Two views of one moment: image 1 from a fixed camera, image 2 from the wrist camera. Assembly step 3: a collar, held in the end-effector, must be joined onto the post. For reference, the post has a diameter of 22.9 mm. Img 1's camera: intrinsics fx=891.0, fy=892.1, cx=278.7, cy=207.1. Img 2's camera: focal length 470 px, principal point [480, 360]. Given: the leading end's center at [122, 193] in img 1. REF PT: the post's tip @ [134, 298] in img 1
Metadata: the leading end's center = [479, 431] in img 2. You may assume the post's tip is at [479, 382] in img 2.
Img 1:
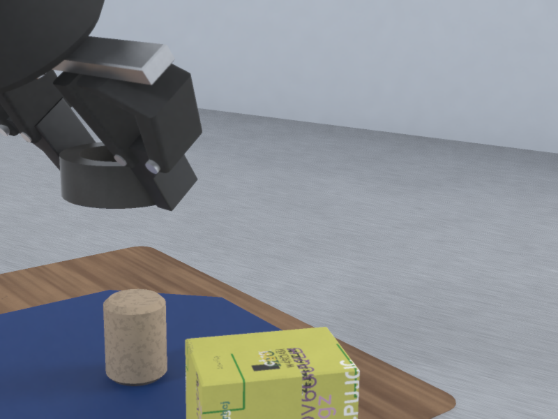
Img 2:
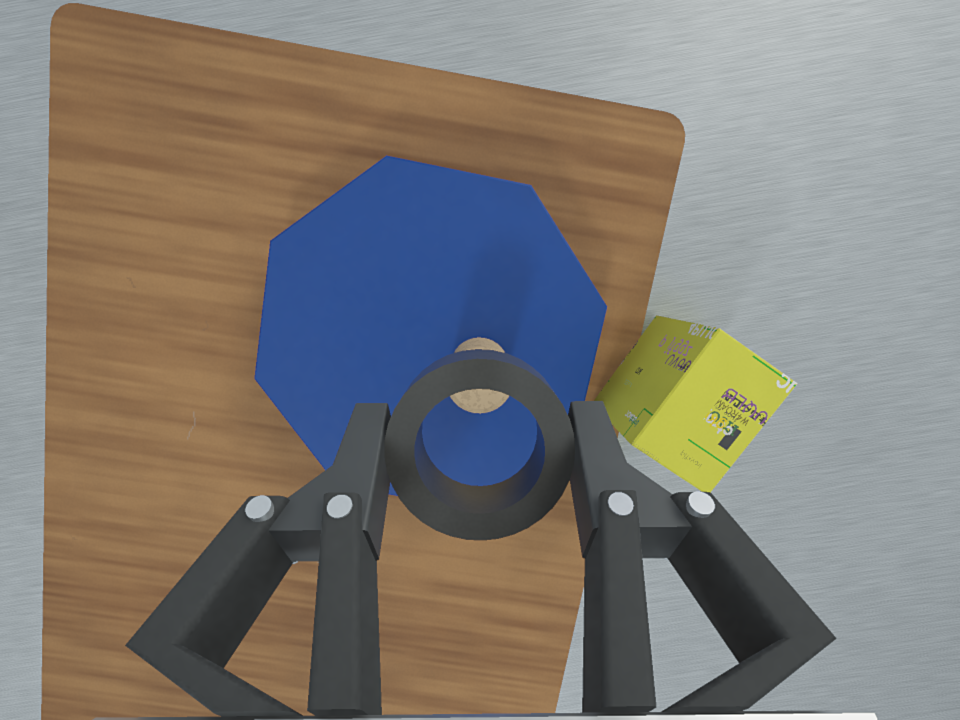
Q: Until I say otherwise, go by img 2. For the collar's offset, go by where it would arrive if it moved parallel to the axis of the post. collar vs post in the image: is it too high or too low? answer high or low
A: low
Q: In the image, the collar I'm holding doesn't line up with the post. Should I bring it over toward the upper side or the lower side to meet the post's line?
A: upper
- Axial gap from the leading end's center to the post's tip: 40.8 mm
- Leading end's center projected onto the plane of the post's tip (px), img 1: [126, 300]
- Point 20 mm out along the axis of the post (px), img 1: [132, 246]
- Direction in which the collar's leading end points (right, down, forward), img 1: [-0.01, 0.96, 0.27]
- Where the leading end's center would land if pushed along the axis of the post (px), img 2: [479, 393]
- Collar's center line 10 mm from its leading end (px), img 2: [479, 445]
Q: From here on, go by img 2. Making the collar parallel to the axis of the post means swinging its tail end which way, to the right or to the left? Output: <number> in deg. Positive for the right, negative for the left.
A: 0
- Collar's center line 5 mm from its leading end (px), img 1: [122, 179]
